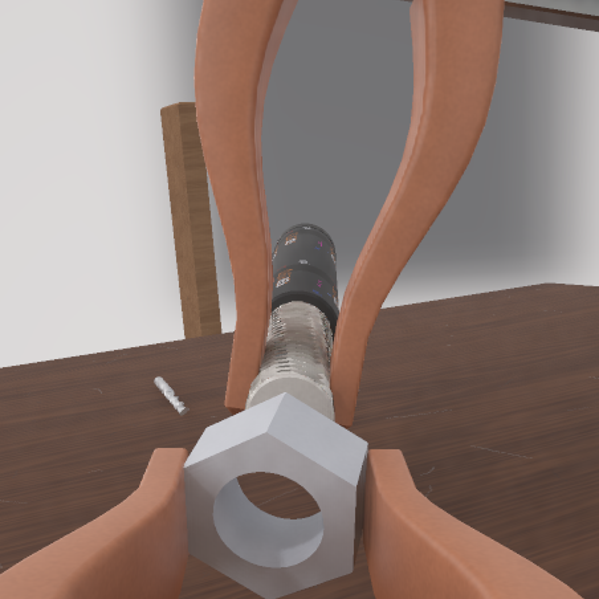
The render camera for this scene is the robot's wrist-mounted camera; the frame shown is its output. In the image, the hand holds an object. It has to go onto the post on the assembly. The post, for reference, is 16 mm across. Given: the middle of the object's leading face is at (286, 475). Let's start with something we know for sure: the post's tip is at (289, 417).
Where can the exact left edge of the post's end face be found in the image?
(247, 413)
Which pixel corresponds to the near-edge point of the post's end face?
(293, 377)
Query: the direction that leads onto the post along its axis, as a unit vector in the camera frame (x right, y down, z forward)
[0.05, -0.40, 0.91]
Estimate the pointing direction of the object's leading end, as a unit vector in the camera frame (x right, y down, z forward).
[0.21, -0.49, 0.84]
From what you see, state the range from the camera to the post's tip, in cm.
15.4 cm
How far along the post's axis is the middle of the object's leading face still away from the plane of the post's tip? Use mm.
14.7 mm
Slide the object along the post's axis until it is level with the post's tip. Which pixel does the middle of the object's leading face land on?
(289, 440)
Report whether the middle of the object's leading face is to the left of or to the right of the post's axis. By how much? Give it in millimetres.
0.4 mm right
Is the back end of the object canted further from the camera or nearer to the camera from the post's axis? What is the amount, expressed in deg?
7.0° further
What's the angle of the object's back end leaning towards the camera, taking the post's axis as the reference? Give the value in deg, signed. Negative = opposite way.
-7.0
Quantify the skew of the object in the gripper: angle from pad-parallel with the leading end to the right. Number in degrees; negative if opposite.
12.0
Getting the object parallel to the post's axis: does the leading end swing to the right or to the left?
Left
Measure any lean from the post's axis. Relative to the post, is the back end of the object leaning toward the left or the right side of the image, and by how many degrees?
Toward the left side, 9.0 degrees
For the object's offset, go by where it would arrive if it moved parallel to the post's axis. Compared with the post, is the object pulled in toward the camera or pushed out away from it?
Pushed out
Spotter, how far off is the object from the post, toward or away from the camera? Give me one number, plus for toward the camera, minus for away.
-4.3 mm
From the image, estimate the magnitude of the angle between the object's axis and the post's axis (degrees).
11.4
